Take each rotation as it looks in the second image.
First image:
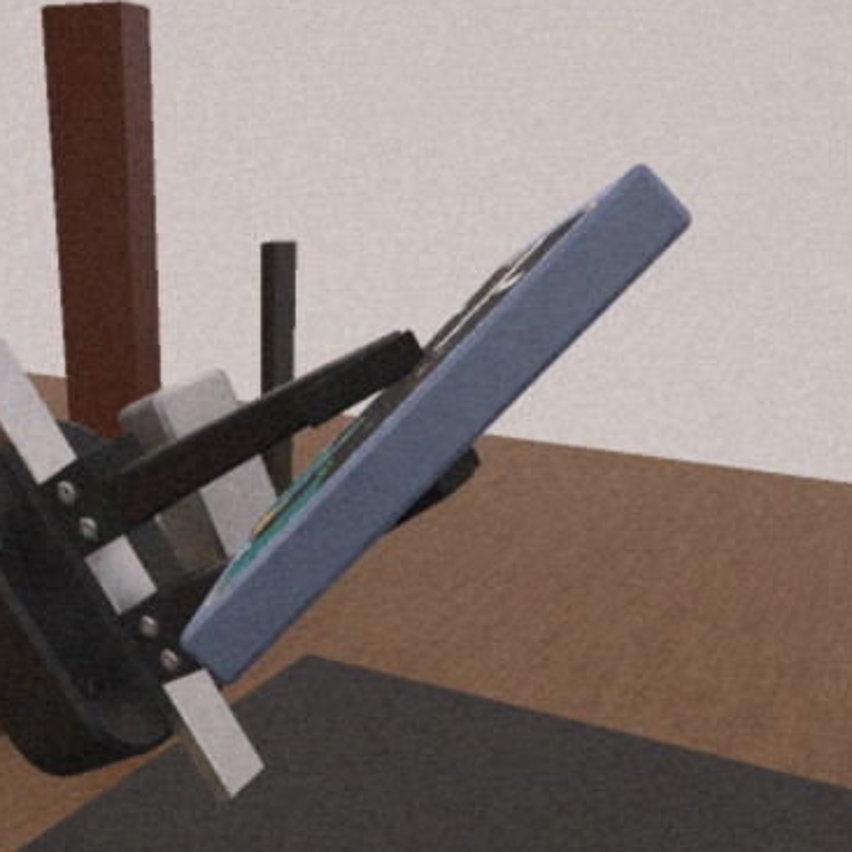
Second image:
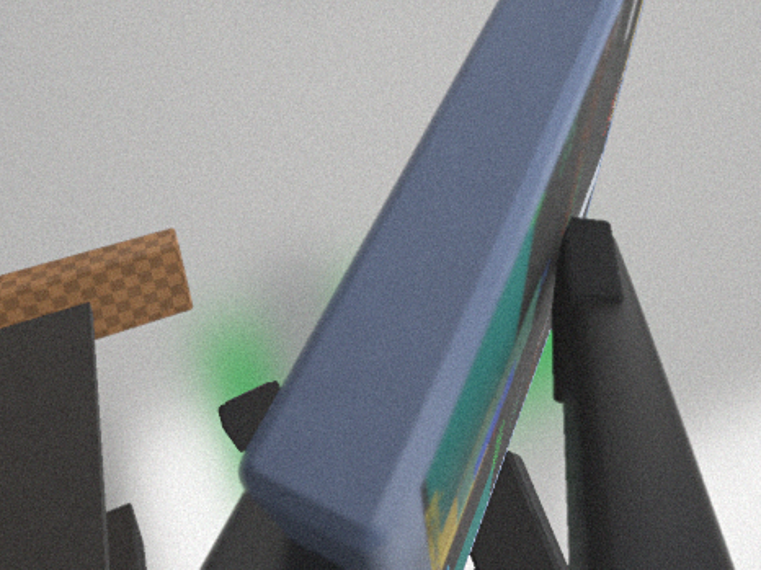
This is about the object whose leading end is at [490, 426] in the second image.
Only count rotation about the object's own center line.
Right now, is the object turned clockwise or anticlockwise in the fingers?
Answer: Clockwise
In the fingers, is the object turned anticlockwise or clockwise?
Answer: Clockwise
